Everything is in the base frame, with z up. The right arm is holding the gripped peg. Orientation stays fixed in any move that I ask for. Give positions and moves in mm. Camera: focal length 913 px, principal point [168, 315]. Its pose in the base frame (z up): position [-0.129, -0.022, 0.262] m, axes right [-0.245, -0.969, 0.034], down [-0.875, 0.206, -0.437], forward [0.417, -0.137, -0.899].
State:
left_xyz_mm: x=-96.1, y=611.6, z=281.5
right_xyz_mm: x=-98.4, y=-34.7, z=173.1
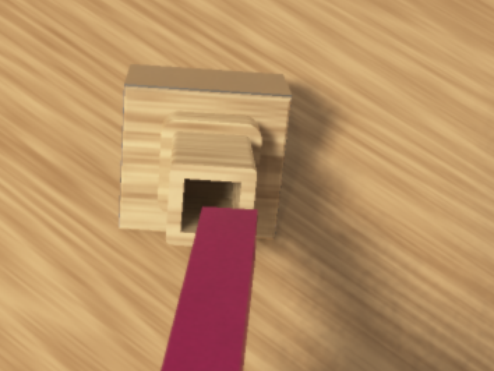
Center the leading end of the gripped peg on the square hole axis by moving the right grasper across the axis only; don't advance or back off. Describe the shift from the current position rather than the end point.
x=1.6, y=2.4, z=1.0
